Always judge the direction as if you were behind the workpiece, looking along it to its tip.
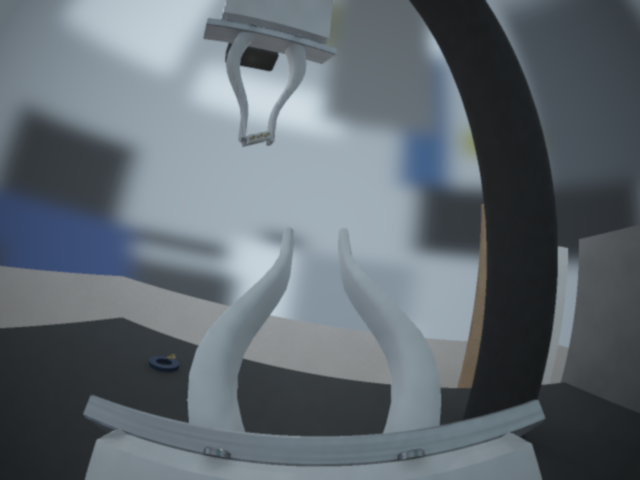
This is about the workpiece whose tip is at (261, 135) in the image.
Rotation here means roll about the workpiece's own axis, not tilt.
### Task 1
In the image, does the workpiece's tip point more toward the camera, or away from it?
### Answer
toward

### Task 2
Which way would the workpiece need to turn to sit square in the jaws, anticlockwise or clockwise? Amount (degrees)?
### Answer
anticlockwise, 20 degrees
